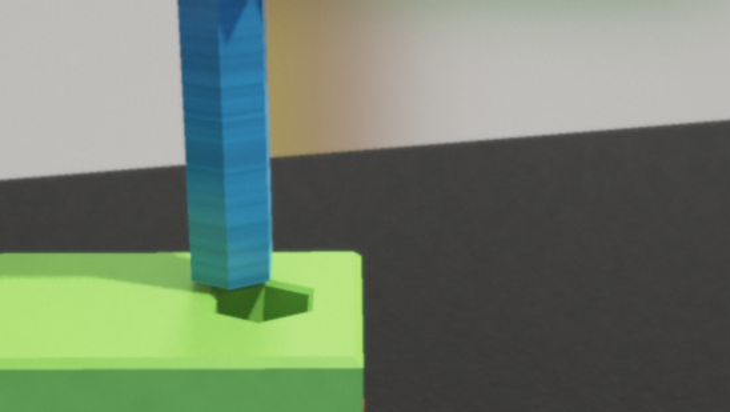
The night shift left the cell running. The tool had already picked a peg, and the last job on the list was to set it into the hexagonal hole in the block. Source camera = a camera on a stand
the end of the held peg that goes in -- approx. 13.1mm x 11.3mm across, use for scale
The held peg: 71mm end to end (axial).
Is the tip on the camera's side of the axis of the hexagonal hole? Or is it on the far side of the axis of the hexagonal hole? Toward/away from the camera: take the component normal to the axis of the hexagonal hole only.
far side
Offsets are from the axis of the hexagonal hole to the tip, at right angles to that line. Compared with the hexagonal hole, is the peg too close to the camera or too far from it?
Too far
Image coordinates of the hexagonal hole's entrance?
(261, 299)
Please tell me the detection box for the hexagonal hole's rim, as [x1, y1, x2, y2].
[213, 281, 308, 319]
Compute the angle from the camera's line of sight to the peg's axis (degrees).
69.0
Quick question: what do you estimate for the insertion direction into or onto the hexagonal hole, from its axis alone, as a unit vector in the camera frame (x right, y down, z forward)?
[0.01, 0.91, 0.41]
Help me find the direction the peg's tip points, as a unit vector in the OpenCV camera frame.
[0.01, 0.91, 0.41]
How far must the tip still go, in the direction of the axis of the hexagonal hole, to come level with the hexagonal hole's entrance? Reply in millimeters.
1.3 mm
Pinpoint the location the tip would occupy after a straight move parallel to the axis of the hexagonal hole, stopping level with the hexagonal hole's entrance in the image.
(232, 281)
